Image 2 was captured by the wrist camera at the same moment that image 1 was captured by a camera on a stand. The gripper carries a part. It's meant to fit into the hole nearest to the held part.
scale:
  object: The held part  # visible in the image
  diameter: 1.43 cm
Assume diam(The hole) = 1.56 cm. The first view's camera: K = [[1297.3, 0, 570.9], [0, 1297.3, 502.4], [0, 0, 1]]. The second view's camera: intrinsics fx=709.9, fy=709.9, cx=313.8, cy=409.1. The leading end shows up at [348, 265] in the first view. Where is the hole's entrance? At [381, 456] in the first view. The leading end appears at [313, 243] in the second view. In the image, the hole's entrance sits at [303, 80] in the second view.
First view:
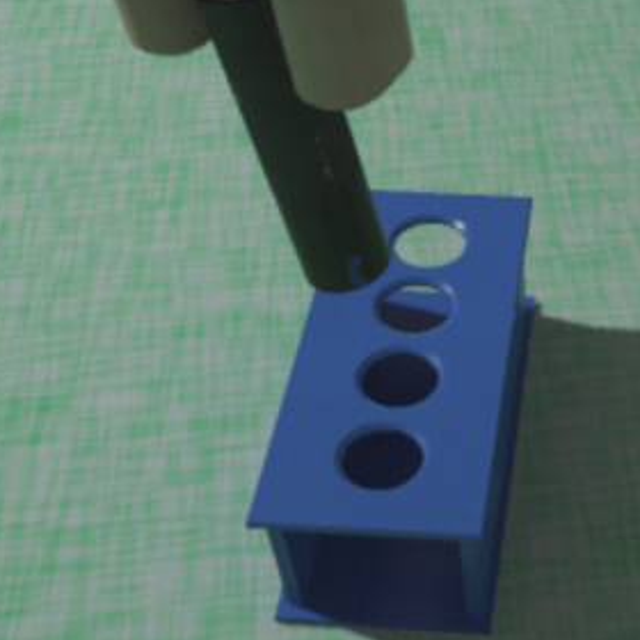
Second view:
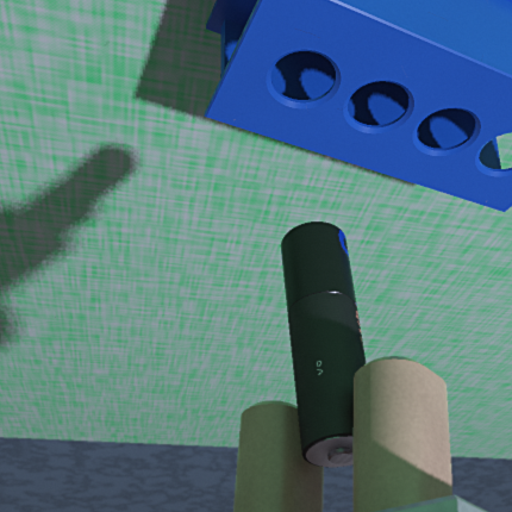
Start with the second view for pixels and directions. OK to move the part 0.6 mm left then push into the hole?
No. Swing the part's tail end 4° left and 8° away from the camera, pivoting on its leading end. Then make that move, and push it straight in.
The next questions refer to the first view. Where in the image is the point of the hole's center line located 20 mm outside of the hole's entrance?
[369, 381]
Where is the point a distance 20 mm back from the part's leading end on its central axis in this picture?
[311, 162]
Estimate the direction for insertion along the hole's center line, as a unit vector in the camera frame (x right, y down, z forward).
[0.00, 0.63, 0.77]
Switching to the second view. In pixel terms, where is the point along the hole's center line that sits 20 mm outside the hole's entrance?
[306, 147]
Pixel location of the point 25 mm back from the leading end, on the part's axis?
[326, 339]
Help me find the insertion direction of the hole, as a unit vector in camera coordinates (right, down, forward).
[-0.04, -0.93, 0.36]
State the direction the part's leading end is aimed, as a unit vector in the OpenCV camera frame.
[-0.10, -0.87, 0.47]
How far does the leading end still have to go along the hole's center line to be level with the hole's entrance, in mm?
45.8 mm
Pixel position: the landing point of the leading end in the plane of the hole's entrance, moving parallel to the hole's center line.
[306, 80]
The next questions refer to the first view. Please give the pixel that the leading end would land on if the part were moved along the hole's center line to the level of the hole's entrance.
[380, 454]
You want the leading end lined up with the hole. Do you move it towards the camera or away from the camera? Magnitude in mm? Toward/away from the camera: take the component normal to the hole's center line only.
0.6 mm towards
